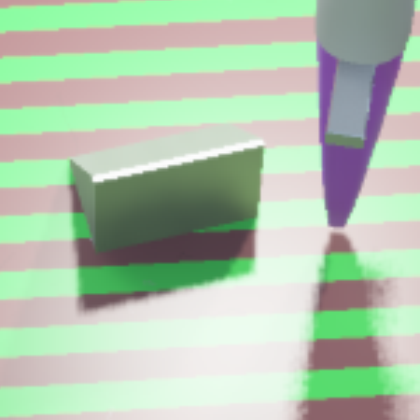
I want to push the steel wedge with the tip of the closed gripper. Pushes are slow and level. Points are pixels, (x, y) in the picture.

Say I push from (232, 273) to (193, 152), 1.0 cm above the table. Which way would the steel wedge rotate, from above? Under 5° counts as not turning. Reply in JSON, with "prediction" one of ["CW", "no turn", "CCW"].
{"prediction": "CCW"}

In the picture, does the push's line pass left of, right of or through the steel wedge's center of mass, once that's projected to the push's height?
Right of it
